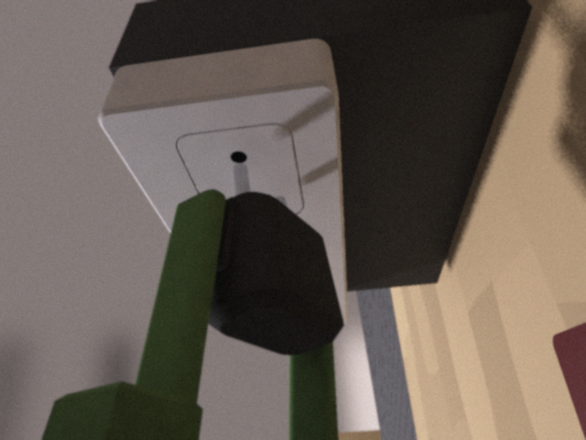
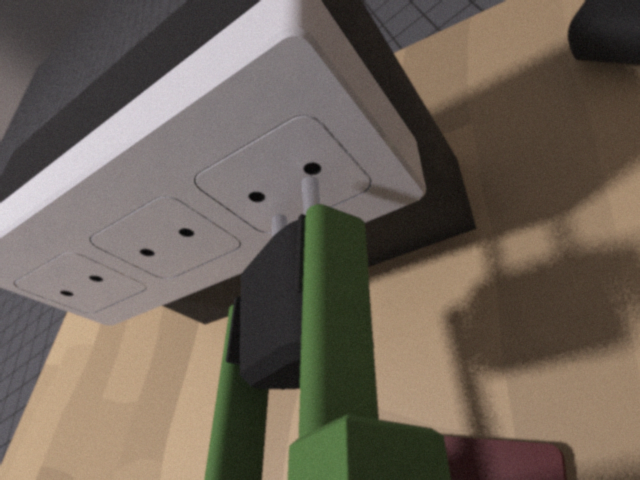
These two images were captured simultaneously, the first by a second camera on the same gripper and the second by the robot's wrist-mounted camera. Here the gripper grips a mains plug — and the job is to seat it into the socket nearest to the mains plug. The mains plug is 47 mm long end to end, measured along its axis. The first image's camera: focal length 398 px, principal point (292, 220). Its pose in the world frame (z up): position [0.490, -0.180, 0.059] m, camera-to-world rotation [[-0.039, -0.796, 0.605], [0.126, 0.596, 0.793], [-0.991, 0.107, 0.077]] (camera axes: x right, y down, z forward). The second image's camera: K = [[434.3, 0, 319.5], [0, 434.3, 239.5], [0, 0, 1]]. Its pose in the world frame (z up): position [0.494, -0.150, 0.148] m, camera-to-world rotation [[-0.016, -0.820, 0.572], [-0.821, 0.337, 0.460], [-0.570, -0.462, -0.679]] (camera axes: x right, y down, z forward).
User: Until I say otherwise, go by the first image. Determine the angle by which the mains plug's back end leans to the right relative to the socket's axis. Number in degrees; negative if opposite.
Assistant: 7
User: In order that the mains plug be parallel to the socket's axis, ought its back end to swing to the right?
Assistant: no
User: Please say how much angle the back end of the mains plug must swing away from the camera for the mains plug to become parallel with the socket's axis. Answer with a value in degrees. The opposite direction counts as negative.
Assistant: 1
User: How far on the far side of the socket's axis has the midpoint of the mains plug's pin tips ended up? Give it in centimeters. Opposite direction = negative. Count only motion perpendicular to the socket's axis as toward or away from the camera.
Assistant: -0.11
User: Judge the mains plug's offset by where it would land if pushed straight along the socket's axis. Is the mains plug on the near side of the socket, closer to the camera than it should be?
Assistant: Yes
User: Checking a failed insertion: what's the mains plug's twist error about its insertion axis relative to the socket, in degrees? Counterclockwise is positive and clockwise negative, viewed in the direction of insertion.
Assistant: 27°
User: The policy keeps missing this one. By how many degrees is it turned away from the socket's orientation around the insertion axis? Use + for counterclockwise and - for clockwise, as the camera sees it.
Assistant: 27°
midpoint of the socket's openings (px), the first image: (246, 180)
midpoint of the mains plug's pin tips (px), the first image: (260, 184)
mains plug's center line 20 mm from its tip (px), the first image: (268, 239)
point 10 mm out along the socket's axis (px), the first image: (245, 205)
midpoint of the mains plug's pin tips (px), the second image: (293, 199)
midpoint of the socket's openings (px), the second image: (283, 183)
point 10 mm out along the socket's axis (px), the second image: (282, 212)
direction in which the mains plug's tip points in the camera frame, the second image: [-0.08, -0.87, 0.48]
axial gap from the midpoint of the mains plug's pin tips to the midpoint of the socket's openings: 0.27 cm
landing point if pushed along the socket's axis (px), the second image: (293, 192)
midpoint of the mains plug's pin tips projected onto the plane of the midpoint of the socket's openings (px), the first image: (260, 178)
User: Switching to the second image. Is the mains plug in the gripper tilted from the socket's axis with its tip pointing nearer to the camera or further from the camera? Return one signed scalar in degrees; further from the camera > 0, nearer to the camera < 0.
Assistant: -6
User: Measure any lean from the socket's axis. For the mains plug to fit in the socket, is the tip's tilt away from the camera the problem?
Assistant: No
